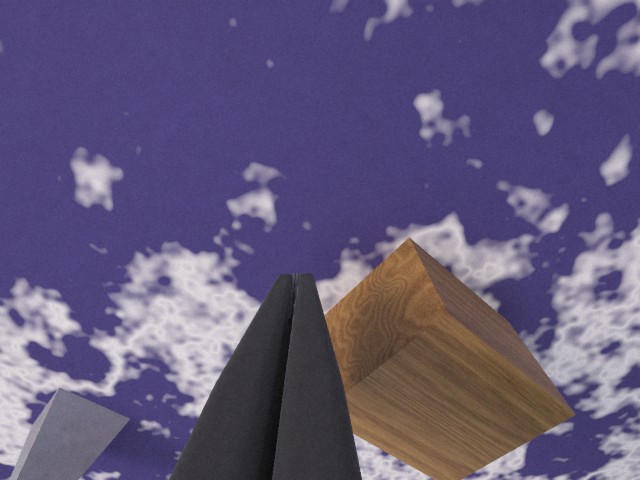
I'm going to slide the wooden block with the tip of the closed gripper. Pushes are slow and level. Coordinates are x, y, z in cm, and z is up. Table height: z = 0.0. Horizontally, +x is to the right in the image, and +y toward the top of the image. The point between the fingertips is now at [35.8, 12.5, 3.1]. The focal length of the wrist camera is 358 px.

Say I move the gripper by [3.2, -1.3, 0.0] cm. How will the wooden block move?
It slides, and turns clockwise by about 10° (seen from above).

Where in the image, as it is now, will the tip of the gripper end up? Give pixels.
[408, 335]

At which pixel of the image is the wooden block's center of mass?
[428, 361]

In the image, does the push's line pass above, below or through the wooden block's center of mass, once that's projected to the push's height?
Above it

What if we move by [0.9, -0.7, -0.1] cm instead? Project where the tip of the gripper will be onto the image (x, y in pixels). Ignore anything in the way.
[331, 316]
